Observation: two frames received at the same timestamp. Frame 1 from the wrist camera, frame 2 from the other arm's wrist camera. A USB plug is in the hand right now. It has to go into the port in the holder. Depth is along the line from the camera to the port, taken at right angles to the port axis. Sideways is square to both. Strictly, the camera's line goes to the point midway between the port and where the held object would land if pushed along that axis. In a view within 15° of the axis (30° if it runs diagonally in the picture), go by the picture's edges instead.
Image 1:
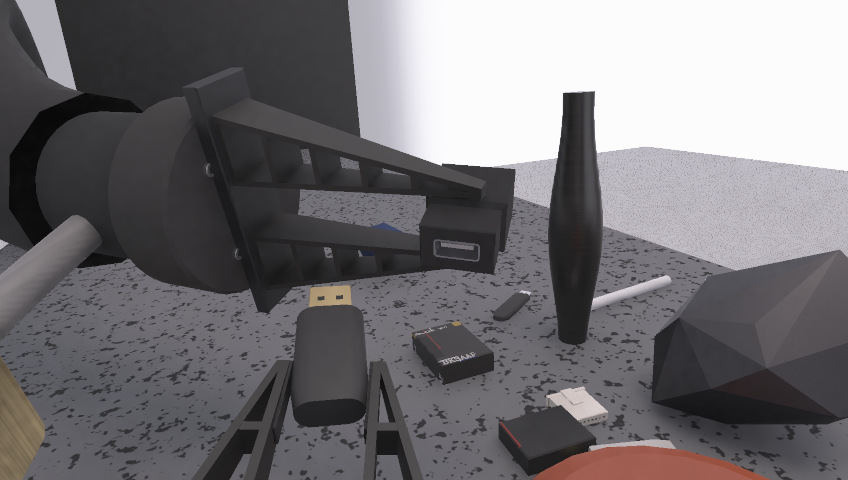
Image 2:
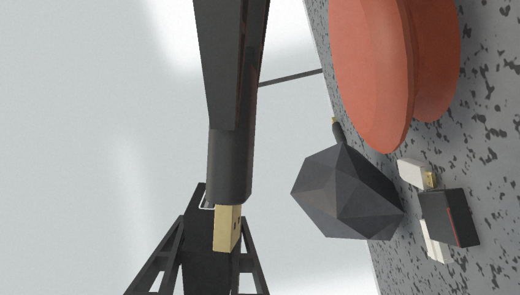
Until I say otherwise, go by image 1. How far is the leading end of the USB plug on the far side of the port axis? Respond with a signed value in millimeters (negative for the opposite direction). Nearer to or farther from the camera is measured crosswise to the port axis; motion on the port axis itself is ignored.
26.0
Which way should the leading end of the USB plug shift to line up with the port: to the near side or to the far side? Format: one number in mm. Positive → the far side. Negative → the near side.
-26.0
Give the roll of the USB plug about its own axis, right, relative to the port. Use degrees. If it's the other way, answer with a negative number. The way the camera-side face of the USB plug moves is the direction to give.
4
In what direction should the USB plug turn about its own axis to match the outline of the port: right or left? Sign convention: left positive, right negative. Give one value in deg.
4
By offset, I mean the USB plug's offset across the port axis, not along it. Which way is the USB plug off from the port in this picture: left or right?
left
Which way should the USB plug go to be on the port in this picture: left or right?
right
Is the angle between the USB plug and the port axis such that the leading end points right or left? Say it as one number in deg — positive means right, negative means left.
-20
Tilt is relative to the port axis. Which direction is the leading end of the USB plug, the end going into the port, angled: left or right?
left
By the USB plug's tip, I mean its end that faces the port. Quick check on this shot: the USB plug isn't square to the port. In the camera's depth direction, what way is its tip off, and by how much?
Away from the camera, 10°
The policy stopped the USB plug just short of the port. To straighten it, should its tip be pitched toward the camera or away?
Its tip should be pitched toward the camera.
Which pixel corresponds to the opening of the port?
[456, 250]
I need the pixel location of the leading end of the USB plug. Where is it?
[330, 291]
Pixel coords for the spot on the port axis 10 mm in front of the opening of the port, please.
[449, 270]
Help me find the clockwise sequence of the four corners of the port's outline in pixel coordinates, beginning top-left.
[435, 240], [478, 245], [477, 260], [435, 255]
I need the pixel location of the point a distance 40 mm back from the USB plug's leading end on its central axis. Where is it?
[330, 395]
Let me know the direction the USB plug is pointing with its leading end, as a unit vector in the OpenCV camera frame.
[-0.14, -0.53, 0.83]
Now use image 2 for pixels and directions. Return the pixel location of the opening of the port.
[210, 198]
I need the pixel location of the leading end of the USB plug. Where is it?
[227, 243]
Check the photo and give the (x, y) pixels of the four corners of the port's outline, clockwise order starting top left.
[207, 188], [220, 189], [213, 209], [199, 207]
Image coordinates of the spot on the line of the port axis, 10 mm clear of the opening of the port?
[209, 175]
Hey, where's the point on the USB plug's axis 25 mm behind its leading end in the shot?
[232, 147]
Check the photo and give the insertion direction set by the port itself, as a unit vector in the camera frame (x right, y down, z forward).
[-0.04, 0.90, 0.43]
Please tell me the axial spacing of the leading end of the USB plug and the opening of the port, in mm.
11.6 mm
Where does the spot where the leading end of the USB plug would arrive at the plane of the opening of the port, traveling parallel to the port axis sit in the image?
[227, 276]
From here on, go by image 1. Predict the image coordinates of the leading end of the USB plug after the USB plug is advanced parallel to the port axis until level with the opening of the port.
[344, 269]
